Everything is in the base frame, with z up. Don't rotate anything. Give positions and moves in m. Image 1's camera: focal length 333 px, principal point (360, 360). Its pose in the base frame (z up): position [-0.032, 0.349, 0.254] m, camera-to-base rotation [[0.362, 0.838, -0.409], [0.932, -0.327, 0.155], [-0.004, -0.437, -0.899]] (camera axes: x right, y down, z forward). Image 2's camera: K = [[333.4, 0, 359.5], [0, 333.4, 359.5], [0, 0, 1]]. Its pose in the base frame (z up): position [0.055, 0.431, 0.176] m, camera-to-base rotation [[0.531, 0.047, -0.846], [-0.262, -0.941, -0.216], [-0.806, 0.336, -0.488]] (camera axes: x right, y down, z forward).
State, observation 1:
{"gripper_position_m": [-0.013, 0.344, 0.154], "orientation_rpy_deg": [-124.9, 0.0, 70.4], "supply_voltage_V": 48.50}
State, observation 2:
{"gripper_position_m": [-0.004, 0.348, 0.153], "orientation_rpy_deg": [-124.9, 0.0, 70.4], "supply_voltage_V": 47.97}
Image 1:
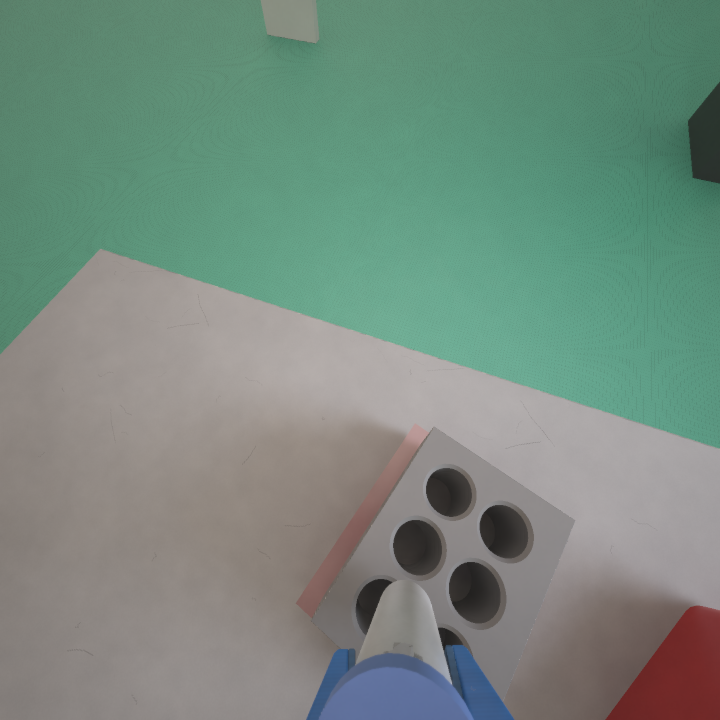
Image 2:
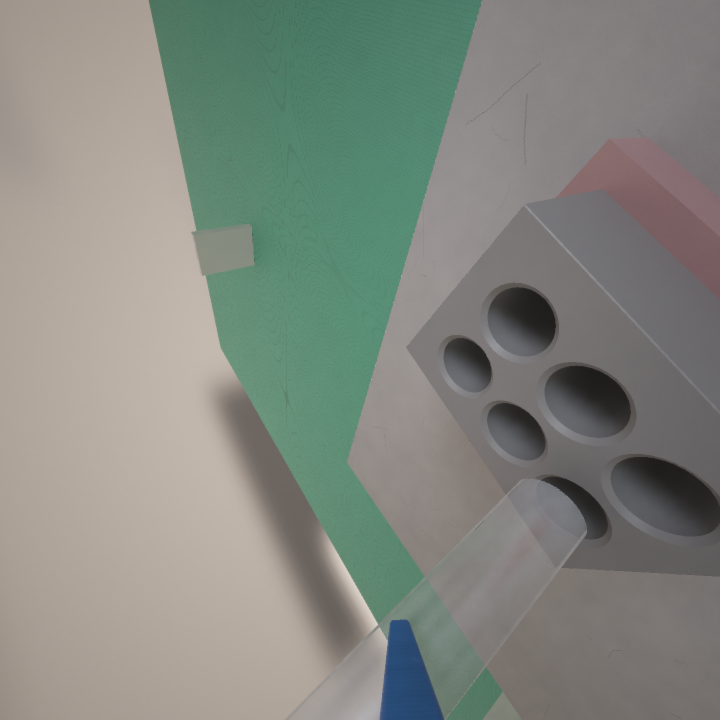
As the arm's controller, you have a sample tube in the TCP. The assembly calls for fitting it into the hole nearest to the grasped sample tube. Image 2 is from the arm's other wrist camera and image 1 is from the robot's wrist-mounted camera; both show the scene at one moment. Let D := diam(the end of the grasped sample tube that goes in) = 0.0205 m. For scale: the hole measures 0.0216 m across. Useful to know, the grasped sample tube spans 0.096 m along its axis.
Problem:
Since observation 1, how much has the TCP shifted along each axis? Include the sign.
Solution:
[0.009, 0.004, -0.001]
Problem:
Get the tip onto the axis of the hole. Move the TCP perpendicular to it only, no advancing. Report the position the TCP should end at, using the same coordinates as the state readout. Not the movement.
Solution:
[-0.005, 0.339, 0.153]
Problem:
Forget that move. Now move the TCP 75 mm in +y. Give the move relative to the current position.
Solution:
[0.000, 0.075, 0.000]
